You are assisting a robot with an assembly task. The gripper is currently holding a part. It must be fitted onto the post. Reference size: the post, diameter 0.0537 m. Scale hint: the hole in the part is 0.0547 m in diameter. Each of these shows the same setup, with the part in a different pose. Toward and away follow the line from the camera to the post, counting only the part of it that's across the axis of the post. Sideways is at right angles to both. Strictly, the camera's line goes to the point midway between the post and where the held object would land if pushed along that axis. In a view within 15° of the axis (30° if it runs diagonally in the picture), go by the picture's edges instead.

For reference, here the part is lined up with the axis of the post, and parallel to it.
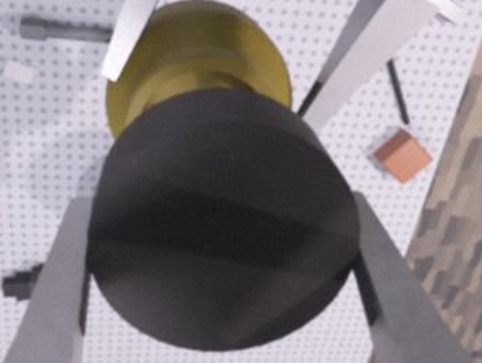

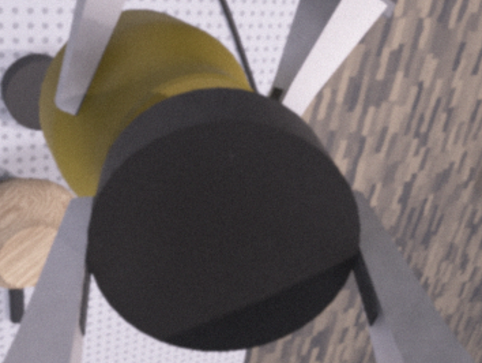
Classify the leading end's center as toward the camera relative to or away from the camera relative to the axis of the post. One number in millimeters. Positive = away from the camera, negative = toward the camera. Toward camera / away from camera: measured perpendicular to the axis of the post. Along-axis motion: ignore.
-2.5
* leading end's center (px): (215, 199)
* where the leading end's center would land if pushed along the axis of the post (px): (184, 167)

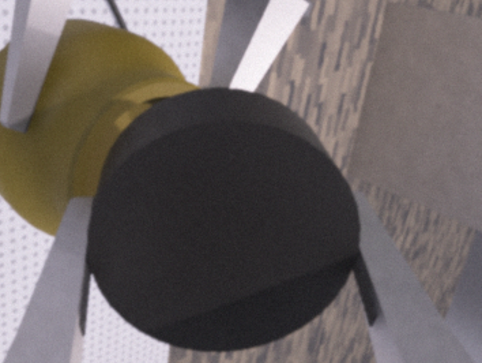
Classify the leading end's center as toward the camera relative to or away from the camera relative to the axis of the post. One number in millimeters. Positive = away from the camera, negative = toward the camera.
2.2
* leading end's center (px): (215, 199)
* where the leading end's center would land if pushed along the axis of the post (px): (166, 170)

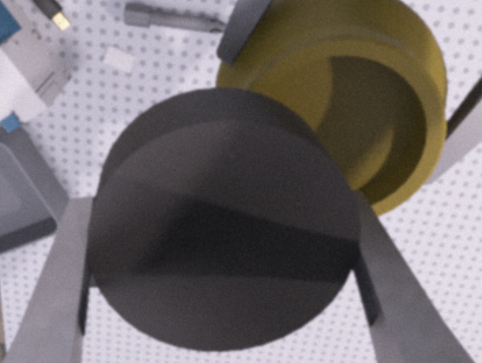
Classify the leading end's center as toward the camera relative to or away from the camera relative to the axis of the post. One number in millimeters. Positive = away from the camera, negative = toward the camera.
9.7
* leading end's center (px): (215, 199)
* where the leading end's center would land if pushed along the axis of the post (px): (220, 173)

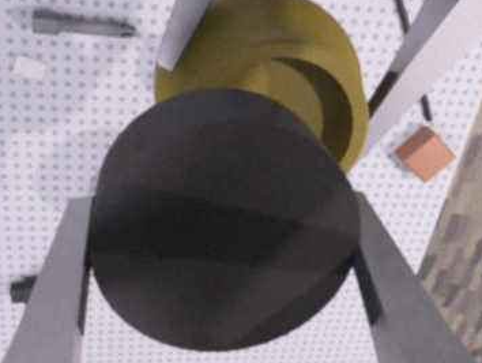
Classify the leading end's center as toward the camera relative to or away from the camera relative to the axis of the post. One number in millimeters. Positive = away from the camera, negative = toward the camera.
0.8
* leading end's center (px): (213, 199)
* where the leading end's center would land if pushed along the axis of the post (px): (206, 161)

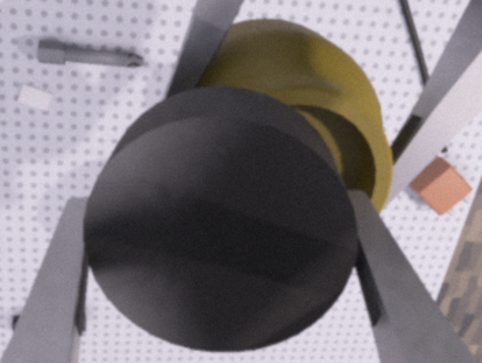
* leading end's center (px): (220, 199)
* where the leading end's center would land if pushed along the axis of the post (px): (218, 189)

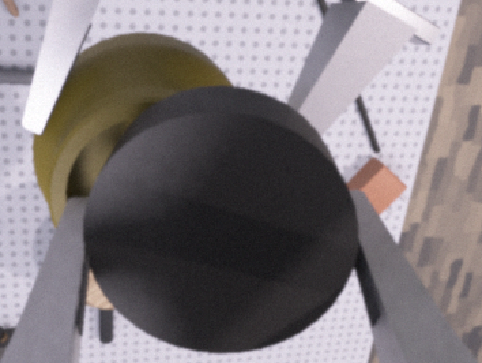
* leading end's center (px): (219, 199)
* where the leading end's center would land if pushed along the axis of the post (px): (215, 188)

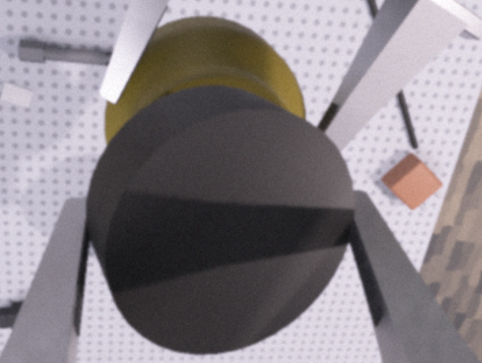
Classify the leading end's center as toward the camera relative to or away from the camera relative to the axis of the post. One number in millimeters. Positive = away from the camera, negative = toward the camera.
-0.8
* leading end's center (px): (202, 200)
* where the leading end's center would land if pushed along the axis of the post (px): (197, 164)
